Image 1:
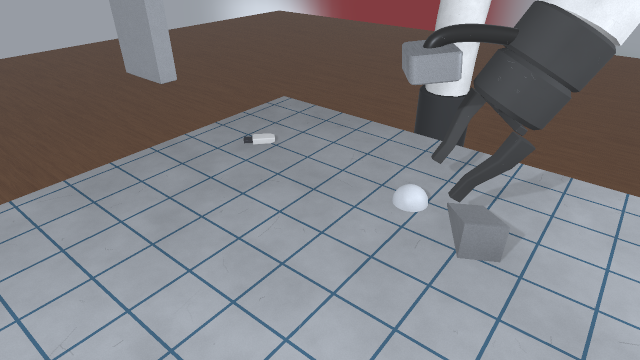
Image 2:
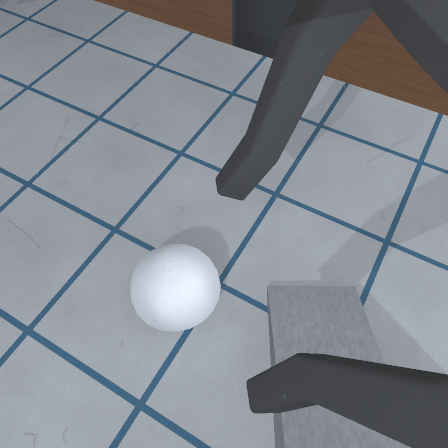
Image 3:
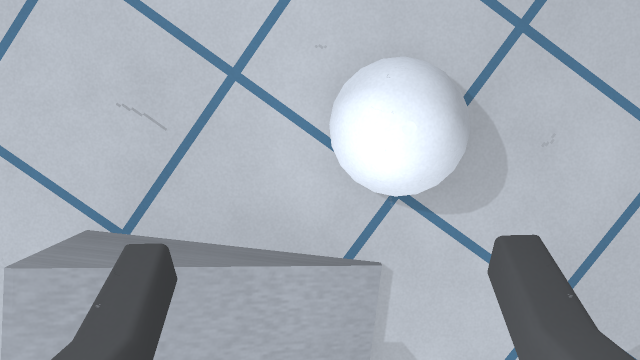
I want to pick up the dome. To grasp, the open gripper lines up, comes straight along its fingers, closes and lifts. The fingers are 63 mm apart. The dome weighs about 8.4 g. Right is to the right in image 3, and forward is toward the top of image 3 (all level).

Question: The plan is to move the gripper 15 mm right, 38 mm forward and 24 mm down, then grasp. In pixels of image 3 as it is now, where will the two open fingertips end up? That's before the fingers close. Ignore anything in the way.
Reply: [259, 82] and [525, 74]

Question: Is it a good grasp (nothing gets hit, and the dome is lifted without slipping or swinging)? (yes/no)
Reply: no

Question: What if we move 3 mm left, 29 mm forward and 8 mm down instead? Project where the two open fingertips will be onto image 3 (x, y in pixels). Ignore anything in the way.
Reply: [166, 117] and [469, 108]

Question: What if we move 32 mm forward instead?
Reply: [167, 102] and [497, 93]

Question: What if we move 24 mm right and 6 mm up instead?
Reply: [290, 273] and [632, 266]
